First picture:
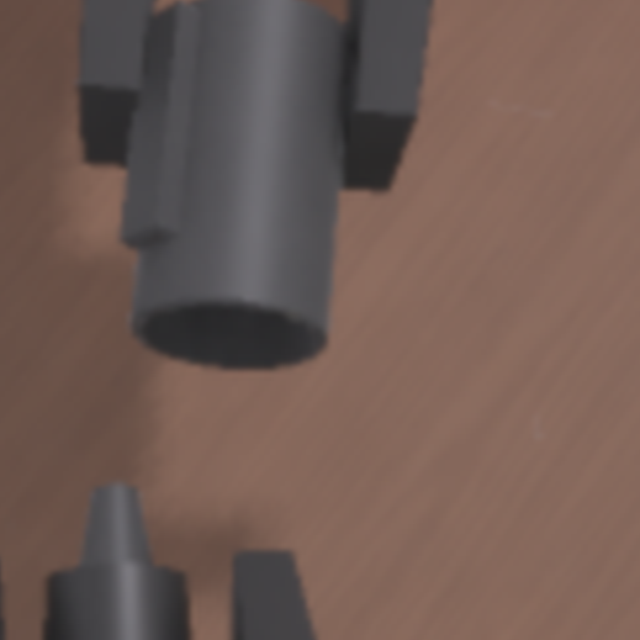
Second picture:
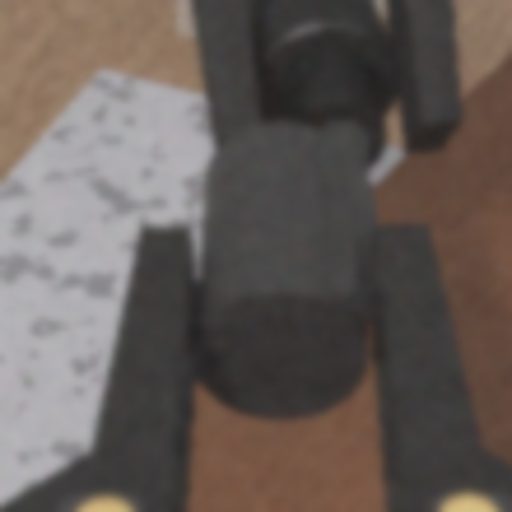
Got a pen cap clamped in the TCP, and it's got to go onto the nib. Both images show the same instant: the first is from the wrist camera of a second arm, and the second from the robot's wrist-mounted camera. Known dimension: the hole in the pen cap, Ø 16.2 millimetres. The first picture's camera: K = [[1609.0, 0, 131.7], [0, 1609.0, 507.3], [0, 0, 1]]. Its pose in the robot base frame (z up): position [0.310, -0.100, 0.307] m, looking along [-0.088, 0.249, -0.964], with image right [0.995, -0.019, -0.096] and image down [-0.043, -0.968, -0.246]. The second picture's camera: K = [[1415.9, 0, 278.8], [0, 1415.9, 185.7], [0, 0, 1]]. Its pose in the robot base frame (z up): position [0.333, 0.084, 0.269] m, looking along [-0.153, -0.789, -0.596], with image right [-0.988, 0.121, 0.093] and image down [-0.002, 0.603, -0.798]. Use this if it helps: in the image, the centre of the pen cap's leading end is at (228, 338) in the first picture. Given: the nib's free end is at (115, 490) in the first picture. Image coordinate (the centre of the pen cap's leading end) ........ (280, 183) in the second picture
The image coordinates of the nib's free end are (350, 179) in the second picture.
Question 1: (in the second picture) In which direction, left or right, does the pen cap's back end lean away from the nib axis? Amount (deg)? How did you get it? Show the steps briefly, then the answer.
Leading end at (280, 183)
30 mm back along its center line: (280, 359)
If it were straight, that would be at (315, 359)
The difference has a component of 33.8 px left
At about 9.77 px/mm, that's 33.8 / 9.77 = 3.5 mm
Its back end leans asin(3.5 / 30) = 7° that way, so its leading end points right
=> Left, 7 degrees

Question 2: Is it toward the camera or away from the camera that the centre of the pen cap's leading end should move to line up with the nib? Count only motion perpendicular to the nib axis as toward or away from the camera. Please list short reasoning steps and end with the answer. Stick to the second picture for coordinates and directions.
The second picture: leading end at (280, 183), nib at (350, 179)
The first picture: leading end at (228, 338), nib at (115, 490)
Let g be the gap along the axis, d the offset away from the second picture's camera, and s the offset to the right in the second picture
s ≈ -8.6 mm
In the second picture it looks -1.7 mm out along the axis: 0.62 g + 0.79 d + 0.03 s = -1.7
In the first picture it looks 13.7 mm out along the axis: 0.97 g - 0.25 d + 0.05 s = 13.7
Solving: g = 11.7 mm, d = -11.0 mm
=> Away

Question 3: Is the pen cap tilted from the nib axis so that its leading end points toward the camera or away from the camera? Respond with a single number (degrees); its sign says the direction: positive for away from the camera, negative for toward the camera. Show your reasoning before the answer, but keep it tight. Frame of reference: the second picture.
Leading end at (280, 183)
30 mm back along its center line: (280, 359)
If it were straight, that would be at (315, 359)
The difference has a component of 6.4 px toward the camera
At about 7.01 px/mm, that's 6.4 / 7.01 = 0.9 mm
Its back end leans asin(0.9 / 30) = 2° that way, so its leading end points away from the camera
=> 2
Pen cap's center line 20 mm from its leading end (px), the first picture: (246, 138)
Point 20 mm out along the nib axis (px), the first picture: (111, 293)
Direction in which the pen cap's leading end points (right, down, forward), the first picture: [-0.10, 0.97, -0.24]
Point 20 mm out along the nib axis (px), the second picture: (377, 280)
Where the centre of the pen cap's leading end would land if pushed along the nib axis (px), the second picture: (268, 127)
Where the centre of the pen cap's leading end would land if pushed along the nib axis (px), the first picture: (232, 462)
